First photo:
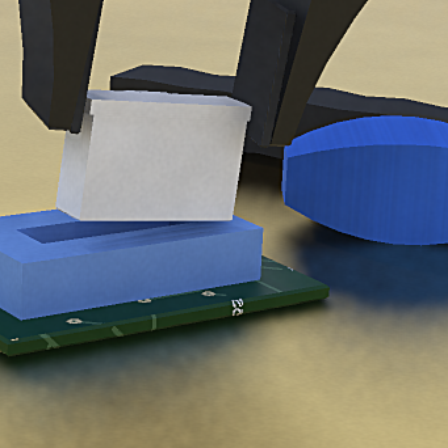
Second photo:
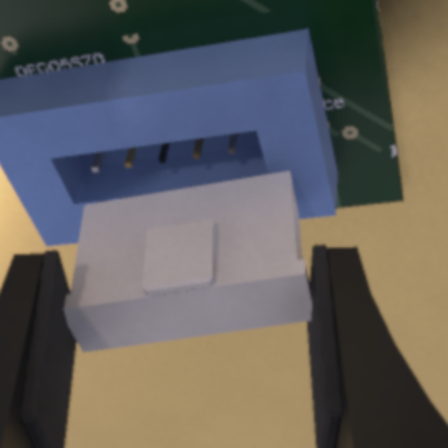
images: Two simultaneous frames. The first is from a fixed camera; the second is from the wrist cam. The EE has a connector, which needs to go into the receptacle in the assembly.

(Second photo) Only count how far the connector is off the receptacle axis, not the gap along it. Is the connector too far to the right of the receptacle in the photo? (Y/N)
Y
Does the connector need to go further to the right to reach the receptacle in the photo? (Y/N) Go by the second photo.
N
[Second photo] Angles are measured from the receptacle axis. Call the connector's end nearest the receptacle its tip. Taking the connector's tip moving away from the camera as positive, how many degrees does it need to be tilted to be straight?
-3°
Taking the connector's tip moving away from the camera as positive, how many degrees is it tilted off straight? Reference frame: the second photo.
3°
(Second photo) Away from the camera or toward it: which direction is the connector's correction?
Toward the camera.
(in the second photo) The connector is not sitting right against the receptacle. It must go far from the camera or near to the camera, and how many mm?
Near to the camera, by 2.7 mm.
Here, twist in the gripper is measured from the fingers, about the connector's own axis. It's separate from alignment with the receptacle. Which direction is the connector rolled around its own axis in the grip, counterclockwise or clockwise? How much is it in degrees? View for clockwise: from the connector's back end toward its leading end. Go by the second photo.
Counterclockwise, 11°
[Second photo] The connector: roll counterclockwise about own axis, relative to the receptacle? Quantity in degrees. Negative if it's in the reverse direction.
-2
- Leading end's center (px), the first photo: x=145, y=215
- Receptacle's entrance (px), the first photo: x=108, y=225
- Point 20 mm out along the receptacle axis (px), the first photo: x=114, y=83
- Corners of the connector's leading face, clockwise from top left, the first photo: x=55, y=209, x=206, y=210, x=231, y=222, x=79, y=222
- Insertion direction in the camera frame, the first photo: [-0.07, 0.97, 0.23]
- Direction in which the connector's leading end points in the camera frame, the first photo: [-0.16, 0.97, 0.16]
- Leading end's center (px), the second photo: x=192, y=208
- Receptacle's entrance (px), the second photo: x=159, y=169
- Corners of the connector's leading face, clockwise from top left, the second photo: x=84, y=203, x=289, y=169, x=298, y=212, x=102, y=243
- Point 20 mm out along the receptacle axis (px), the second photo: x=128, y=300
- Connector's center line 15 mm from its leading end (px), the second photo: x=189, y=304
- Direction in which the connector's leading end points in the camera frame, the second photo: [-0.01, -0.75, 0.67]
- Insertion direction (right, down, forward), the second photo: [0.10, -0.76, 0.64]
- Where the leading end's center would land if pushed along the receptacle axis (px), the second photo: x=194, y=195
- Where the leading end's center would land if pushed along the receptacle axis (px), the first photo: x=144, y=231
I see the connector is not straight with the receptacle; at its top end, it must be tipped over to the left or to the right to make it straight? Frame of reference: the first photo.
It must be tipped to the left.
